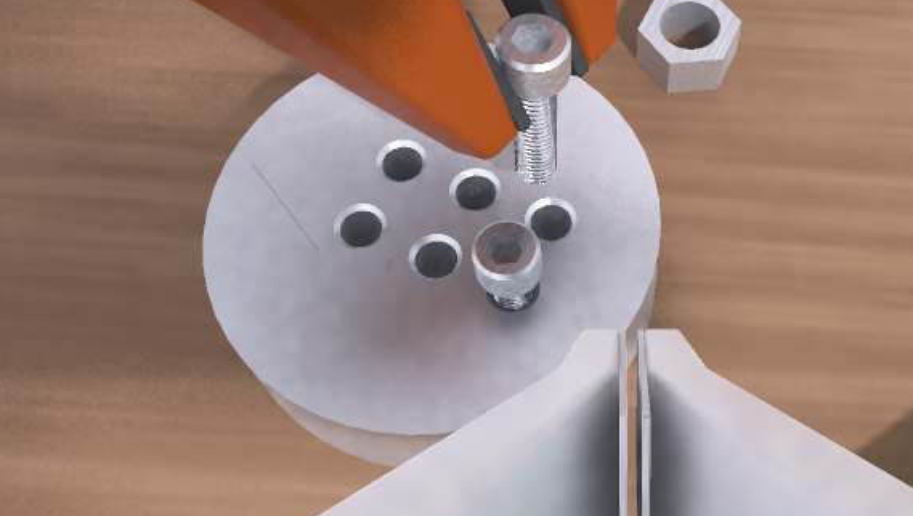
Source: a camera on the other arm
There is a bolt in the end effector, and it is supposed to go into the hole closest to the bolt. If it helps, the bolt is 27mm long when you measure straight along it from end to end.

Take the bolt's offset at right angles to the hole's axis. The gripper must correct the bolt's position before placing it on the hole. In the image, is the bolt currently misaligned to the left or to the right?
To the left

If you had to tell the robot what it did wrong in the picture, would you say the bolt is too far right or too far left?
I'd say it's too far left.

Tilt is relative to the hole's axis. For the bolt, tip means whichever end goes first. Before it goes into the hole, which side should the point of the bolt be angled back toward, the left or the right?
It should be angled back toward the right.

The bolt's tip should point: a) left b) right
b

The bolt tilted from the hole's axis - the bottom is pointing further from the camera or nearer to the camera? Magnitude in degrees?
1° nearer

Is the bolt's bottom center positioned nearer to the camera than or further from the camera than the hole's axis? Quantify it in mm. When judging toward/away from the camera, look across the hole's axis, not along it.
3.9 mm further
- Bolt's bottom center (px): x=536, y=168
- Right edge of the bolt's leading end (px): x=556, y=167
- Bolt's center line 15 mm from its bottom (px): x=534, y=102
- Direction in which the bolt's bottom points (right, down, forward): [-0.06, 0.45, 0.89]
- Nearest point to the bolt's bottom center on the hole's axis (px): x=548, y=191
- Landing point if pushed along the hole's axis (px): x=539, y=198
